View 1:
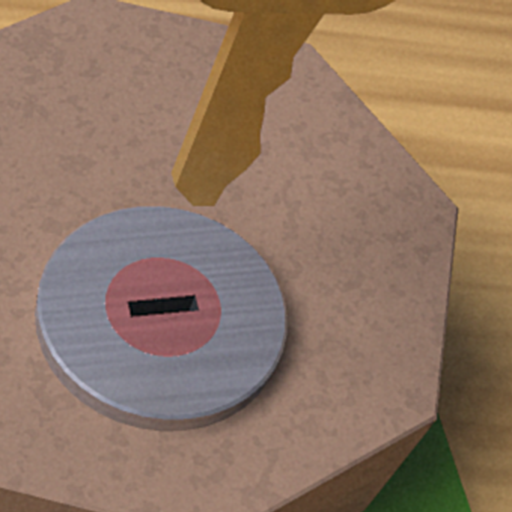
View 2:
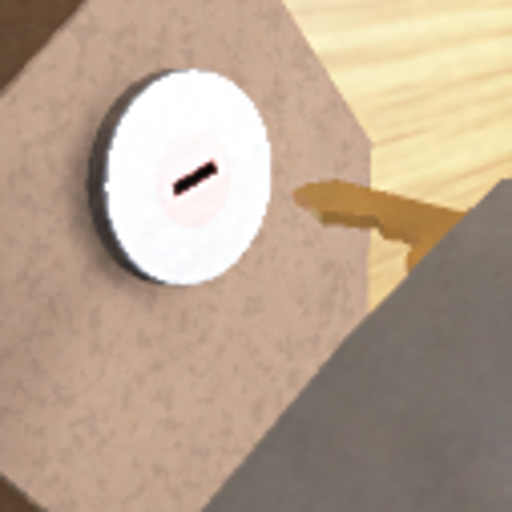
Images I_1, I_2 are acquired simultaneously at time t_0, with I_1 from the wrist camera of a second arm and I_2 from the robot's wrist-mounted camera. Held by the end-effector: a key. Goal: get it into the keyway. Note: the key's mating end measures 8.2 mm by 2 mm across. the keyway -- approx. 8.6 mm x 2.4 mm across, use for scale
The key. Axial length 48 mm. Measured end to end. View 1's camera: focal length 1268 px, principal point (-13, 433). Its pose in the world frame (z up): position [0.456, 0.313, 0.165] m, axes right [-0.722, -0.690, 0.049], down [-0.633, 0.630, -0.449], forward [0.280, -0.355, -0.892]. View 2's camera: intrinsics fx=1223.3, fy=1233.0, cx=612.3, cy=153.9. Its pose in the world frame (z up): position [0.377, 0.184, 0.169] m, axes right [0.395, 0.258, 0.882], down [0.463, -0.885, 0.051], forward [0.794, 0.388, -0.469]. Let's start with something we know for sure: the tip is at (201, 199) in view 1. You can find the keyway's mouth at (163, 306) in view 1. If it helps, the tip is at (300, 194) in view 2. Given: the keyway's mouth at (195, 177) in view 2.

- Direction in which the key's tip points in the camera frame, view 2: [-0.83, -0.17, 0.53]
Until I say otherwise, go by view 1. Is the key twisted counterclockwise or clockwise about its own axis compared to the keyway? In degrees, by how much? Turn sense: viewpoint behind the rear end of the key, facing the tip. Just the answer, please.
0°
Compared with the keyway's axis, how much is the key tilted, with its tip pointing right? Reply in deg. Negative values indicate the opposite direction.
-4
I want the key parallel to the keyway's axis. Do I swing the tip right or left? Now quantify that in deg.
Right, 4°
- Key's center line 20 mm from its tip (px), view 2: (411, 224)
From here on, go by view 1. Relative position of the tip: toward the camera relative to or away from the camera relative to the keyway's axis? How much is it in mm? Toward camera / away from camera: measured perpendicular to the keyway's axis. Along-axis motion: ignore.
Away, 1.0 mm
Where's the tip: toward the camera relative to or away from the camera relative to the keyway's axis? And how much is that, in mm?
Away, 1.0 mm
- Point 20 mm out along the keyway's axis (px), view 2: (302, 186)
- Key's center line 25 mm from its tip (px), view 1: (281, 12)
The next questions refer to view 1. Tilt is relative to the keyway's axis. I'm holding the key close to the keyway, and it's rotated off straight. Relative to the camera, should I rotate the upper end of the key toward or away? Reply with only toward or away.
toward
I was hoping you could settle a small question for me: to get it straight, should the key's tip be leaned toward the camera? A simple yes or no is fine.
No
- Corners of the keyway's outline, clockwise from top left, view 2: (170, 183), (214, 157), (218, 172), (175, 198)
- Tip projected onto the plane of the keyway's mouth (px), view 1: (168, 300)
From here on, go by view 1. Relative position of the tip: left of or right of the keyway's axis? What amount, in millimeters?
Right, 0.4 mm
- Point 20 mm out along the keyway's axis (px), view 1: (195, 206)
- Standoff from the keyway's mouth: 20.1 mm
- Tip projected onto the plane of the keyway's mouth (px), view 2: (192, 185)
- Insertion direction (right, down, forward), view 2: [-0.88, -0.05, 0.47]
